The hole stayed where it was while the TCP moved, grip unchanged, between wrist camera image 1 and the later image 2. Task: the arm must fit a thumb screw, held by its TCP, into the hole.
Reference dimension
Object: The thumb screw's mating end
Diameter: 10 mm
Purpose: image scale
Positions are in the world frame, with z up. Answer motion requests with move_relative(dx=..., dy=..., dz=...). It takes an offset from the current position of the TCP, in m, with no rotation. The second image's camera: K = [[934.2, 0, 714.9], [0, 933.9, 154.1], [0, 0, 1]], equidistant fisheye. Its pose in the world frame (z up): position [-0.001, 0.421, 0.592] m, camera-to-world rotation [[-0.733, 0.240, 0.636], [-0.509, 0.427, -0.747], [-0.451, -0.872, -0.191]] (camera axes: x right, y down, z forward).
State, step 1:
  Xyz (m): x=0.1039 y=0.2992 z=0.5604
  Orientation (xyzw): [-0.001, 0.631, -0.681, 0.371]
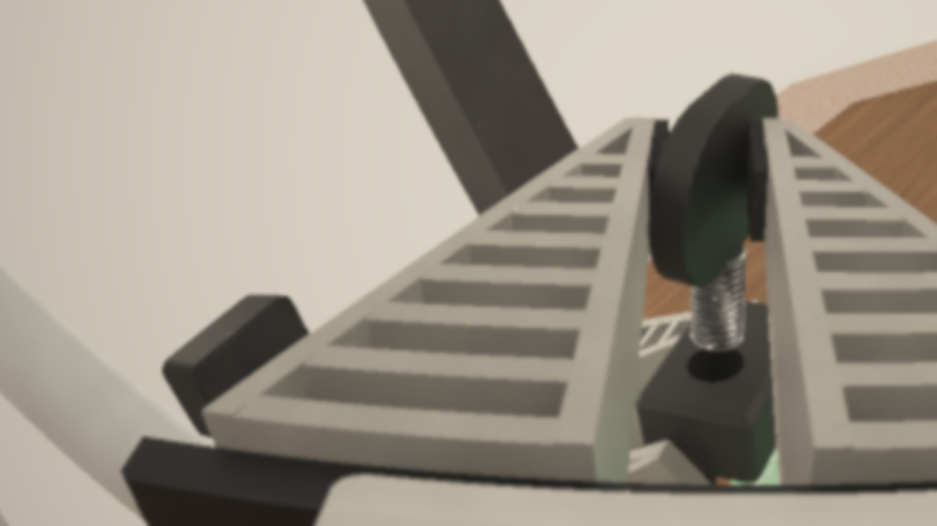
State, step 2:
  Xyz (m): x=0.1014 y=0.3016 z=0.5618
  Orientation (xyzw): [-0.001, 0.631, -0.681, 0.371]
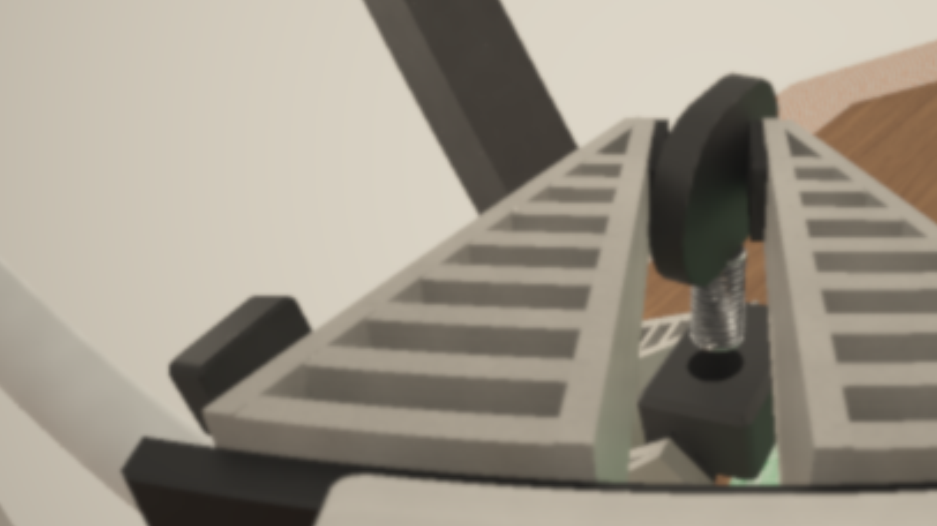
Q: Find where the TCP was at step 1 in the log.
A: x=0.1039 y=0.2992 z=0.5604
